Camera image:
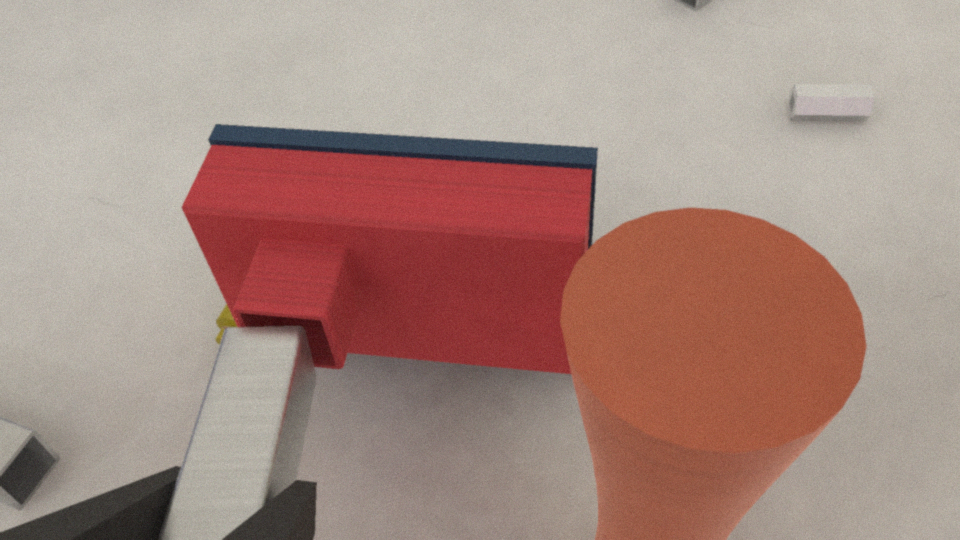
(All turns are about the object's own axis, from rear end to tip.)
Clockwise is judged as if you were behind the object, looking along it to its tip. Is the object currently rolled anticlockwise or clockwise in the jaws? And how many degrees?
0.7 degrees anticlockwise
